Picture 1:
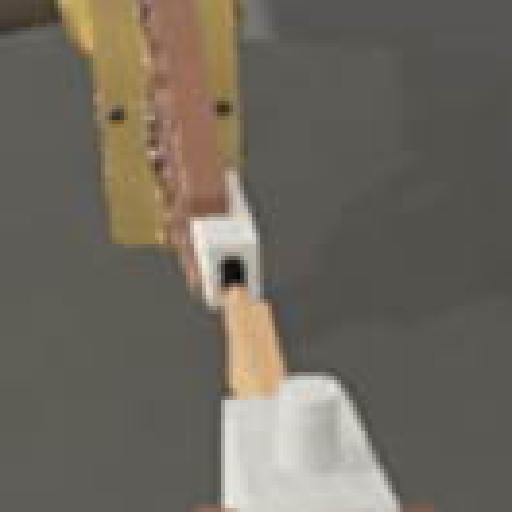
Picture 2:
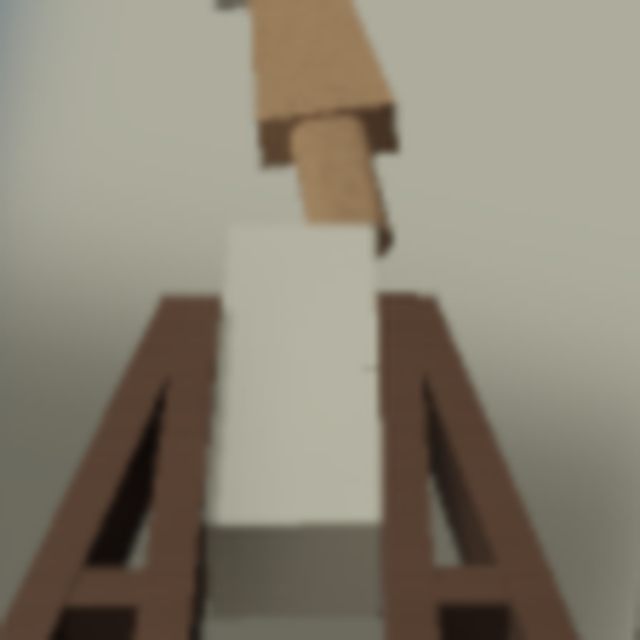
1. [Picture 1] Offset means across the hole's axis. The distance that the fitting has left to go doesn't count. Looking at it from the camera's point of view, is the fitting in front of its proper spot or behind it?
behind
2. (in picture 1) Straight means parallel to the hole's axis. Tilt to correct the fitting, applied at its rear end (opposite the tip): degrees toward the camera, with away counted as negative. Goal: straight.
-6.9°
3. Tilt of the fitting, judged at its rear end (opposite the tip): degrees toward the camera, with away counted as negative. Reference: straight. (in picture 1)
6.9°
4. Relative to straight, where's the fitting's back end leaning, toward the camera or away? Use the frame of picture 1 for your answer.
It's leaning toward the camera.
